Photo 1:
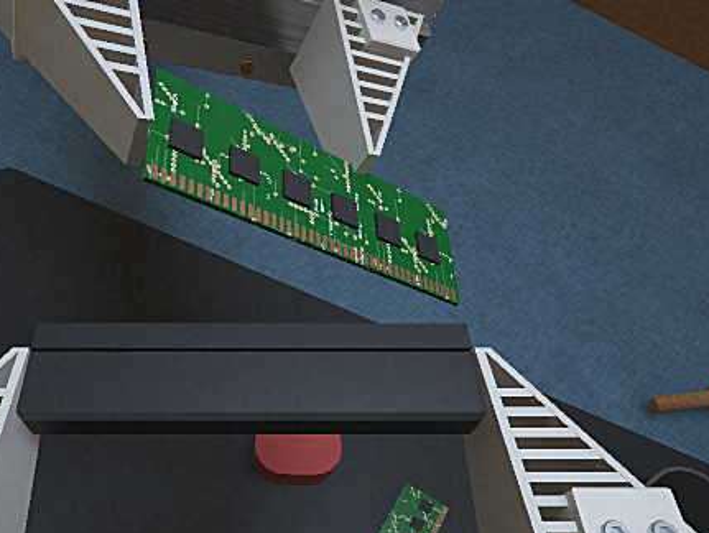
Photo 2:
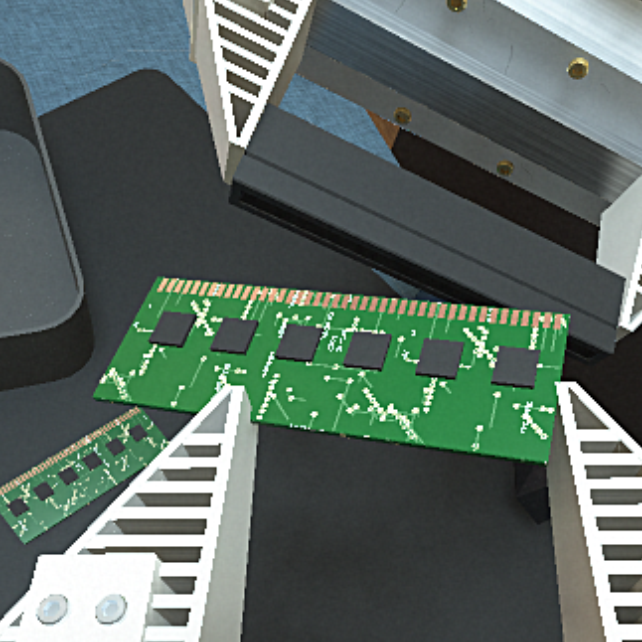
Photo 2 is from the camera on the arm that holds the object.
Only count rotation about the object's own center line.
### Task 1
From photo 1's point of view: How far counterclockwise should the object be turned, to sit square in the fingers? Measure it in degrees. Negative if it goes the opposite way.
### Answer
7

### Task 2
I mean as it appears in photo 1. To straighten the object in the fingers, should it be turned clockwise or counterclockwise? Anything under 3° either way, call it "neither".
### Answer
Counterclockwise

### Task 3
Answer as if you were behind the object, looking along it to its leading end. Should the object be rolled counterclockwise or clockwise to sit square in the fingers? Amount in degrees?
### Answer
Clockwise, 7°

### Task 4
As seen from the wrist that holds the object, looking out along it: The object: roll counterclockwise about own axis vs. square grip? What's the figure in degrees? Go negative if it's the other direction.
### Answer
7
